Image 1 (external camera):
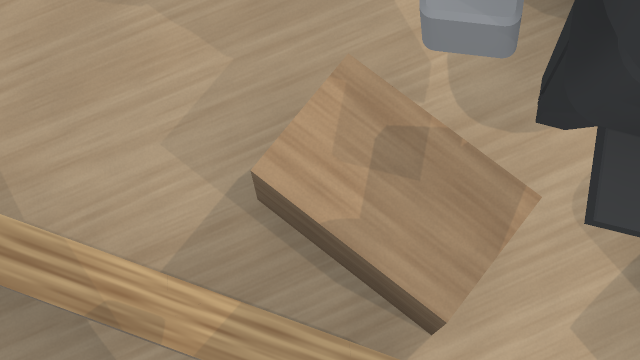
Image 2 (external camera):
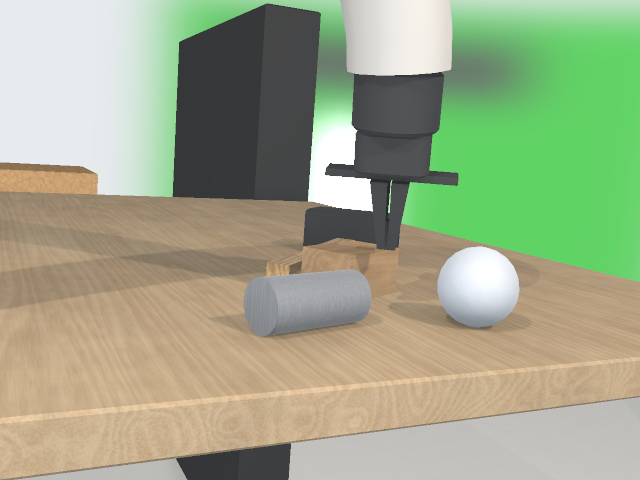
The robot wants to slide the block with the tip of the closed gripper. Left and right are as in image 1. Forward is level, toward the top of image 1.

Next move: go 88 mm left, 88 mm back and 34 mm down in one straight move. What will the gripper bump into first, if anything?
The block
